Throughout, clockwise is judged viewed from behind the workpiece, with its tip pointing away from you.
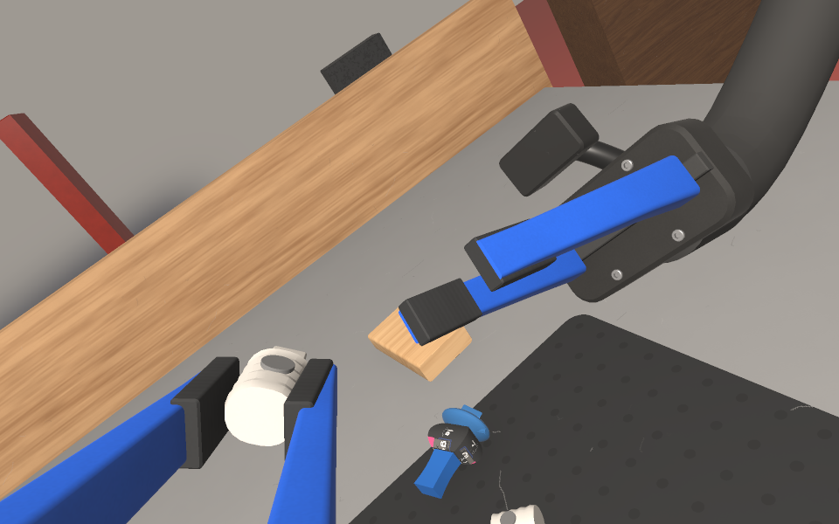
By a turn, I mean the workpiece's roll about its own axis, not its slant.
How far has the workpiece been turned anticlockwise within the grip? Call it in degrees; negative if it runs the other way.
-13
